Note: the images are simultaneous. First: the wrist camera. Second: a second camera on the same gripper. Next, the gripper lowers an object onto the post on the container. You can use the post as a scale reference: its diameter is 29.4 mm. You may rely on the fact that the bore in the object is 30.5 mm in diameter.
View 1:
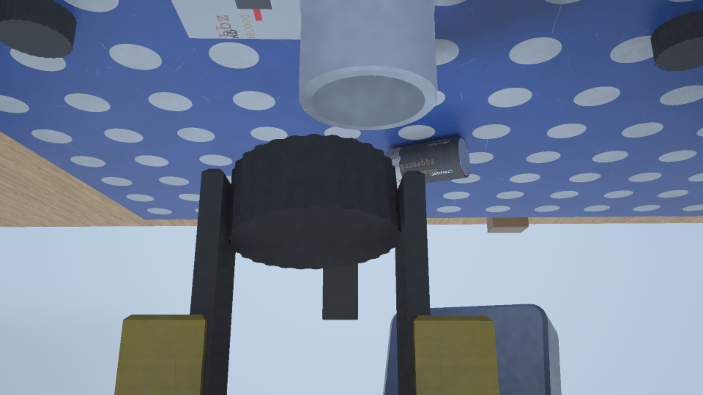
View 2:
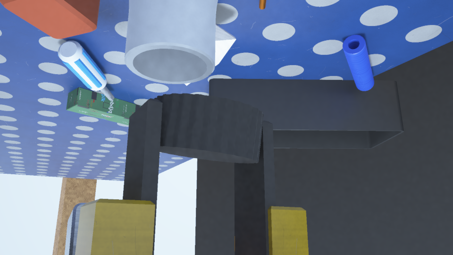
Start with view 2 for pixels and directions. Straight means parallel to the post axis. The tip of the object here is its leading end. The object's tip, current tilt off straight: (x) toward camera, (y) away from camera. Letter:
x
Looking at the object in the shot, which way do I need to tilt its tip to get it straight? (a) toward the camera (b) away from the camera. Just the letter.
b
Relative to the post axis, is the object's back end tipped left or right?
left
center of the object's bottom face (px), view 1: [314, 177]
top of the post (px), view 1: [368, 103]
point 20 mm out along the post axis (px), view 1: [368, 193]
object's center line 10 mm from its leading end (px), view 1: [315, 220]
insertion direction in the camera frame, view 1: [0.00, -0.96, 0.28]
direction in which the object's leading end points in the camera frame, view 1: [-0.05, -0.90, 0.43]
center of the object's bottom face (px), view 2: [209, 109]
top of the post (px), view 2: [170, 66]
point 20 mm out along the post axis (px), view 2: [167, 125]
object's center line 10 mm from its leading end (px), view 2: [204, 140]
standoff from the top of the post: 14.6 mm
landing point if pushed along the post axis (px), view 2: [209, 67]
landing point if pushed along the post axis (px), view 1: [315, 115]
